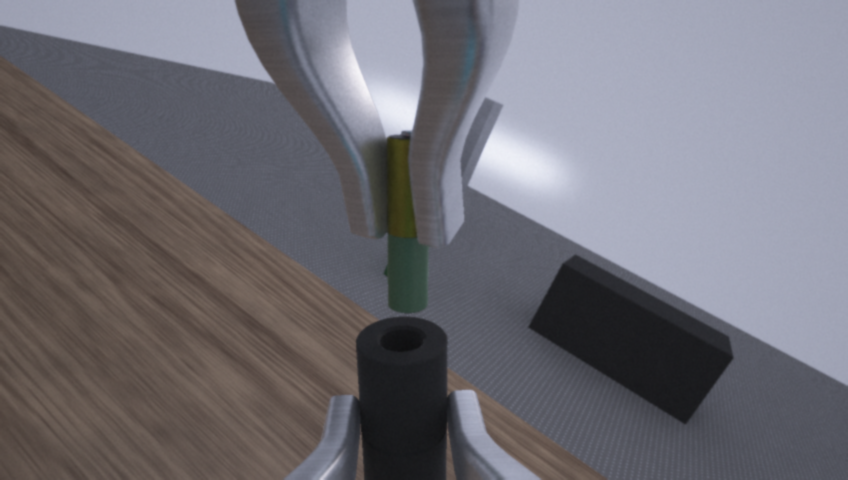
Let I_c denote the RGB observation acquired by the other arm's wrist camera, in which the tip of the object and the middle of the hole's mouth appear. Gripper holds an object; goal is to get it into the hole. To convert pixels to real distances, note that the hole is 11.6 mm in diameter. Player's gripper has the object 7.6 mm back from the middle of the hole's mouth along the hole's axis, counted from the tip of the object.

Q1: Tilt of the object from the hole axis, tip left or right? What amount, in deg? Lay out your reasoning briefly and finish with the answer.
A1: Tip at (407, 305)
30 mm back along its center line: (408, 194)
If it were straight, that would be at (405, 195)
The difference has a component of 2.9 px right
At about 4.09 px/mm, that's 2.9 / 4.09 = 0.7 mm
Its back end leans asin(0.7 / 30) = 1° that way, so its tip points left
Final answer: left, 1°
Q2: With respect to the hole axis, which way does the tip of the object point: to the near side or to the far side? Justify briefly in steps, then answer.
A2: Tip at (407, 305)
30 mm back along its center line: (408, 194)
If it were straight, that would be at (405, 195)
The difference has a component of 1.1 px to the far side
At about 1.05 px/mm, that's 1.1 / 1.05 = 1.0 mm
Its back end leans asin(1.0 / 30) = 2° that way, so its tip points to the near side
Final answer: near side
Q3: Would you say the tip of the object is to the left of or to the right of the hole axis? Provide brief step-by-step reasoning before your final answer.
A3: Tip at (407, 305), hole at (401, 338)
Gap along the axis ≈ 7.6 mm
Pushed straight in, it lands at (408, 330)
Its miss has a component of 6.7 px right
Scale that way ≈ 3.77 px/mm
Offset = 6.7 / 3.77 = 1.8 mm
Final answer: right
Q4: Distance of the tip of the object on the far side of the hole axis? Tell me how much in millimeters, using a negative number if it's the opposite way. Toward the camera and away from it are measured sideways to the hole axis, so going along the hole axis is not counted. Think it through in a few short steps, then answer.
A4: Tip at (407, 305), hole at (401, 338)
Gap along the axis ≈ 7.6 mm
Pushed straight in, it lands at (408, 330)
Its miss has a component of 7.1 px to the far side
Scale that way ≈ 1.95 px/mm
Offset = 7.1 / 1.95 = 3.6 mm
Final answer: 3.6
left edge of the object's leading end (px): (388, 305)
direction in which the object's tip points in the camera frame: [-0.01, 0.95, 0.31]
